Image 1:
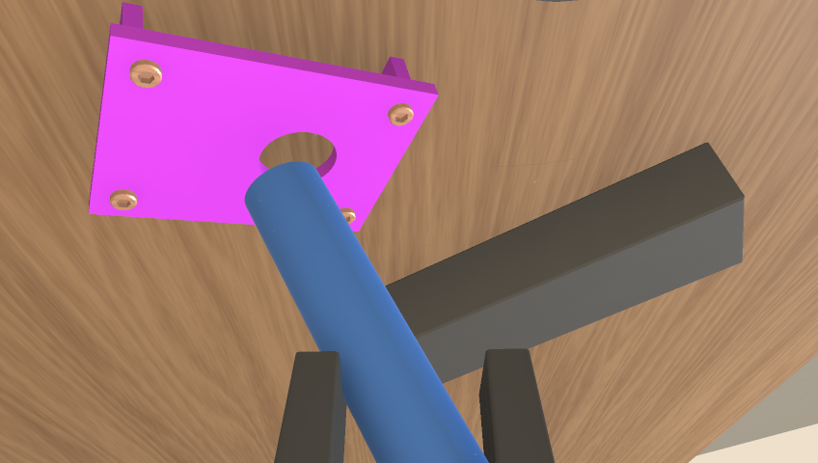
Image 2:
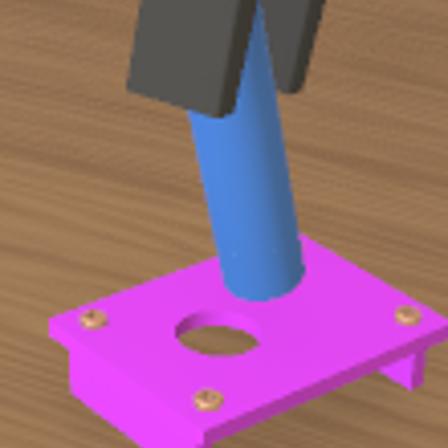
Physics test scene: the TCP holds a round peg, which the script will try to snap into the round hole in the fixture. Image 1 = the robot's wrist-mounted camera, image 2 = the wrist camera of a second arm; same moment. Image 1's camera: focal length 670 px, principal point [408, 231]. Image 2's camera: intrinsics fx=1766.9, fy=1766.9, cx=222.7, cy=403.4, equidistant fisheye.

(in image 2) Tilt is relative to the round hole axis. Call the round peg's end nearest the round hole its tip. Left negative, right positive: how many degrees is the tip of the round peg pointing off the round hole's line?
11°
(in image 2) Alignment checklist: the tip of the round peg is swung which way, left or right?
right
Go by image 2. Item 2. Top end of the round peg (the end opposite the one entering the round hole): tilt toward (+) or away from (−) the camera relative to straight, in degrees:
12°
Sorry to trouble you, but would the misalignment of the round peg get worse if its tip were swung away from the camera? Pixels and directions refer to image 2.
Yes
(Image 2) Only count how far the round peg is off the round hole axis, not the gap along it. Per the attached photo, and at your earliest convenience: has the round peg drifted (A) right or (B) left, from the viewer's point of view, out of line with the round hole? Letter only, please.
A
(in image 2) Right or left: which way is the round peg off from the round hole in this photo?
It's off to the right.
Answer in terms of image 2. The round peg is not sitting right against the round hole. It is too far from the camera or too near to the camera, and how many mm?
Too far from the camera, by 1.0 mm.
